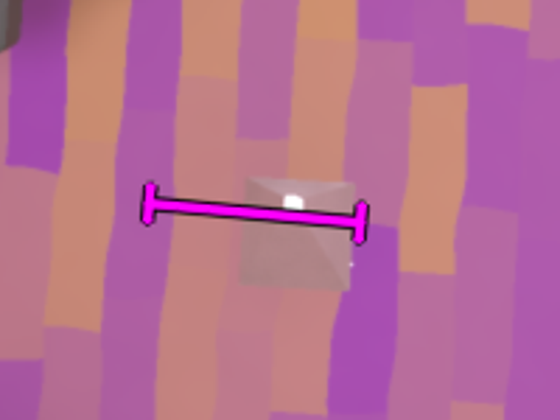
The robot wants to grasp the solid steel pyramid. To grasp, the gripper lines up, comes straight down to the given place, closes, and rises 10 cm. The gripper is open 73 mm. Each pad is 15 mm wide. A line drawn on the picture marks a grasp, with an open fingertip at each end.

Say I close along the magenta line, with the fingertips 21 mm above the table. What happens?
It's held firmly, and lifts cleanly.
